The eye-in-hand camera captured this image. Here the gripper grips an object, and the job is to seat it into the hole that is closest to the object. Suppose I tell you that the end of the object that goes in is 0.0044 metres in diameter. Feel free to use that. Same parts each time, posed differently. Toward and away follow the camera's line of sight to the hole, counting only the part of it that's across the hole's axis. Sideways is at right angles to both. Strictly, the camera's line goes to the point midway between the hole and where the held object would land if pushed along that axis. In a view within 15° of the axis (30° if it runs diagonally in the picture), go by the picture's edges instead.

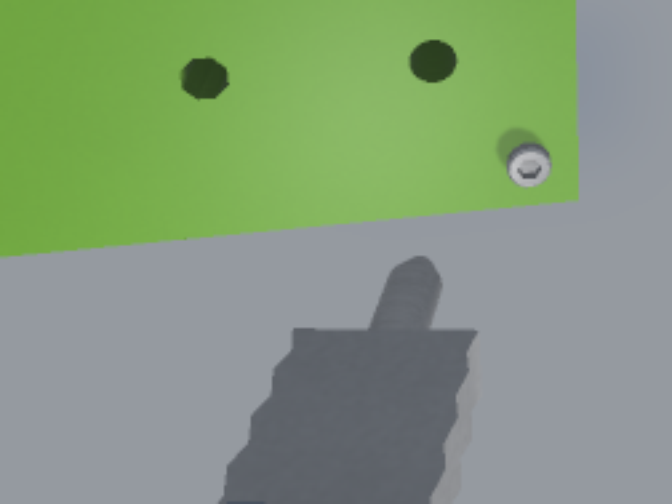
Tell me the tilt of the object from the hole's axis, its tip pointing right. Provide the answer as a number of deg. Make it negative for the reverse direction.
11
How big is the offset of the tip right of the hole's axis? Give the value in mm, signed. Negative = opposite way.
-0.4
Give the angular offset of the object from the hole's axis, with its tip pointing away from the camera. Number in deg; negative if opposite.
0

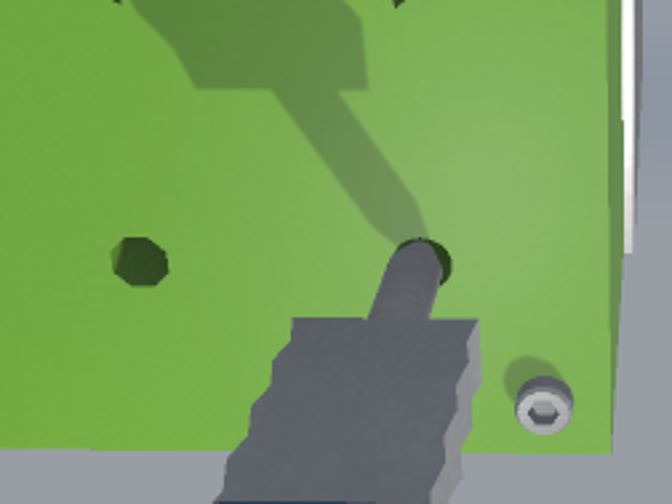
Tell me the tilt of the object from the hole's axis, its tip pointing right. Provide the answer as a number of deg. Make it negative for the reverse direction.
-1
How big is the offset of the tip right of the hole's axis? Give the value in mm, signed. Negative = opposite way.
-0.4
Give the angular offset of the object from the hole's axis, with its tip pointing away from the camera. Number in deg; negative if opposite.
-2

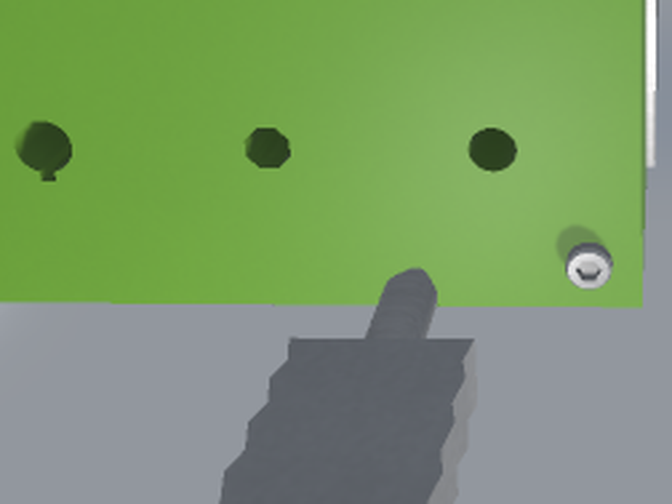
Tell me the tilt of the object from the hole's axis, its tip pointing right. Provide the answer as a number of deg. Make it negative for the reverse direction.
0
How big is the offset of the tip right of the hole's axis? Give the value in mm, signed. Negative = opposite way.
-3.0
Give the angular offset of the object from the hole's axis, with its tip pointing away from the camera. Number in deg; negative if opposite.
2

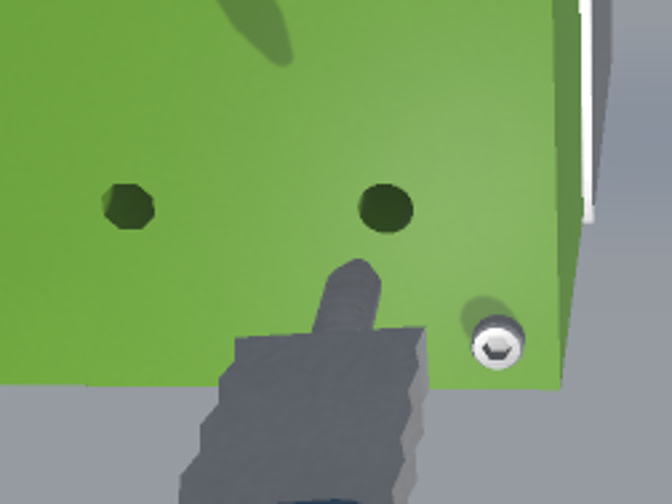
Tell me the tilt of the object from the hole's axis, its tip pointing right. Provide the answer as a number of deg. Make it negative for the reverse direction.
-6
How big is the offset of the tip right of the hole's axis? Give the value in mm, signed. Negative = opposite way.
0.0
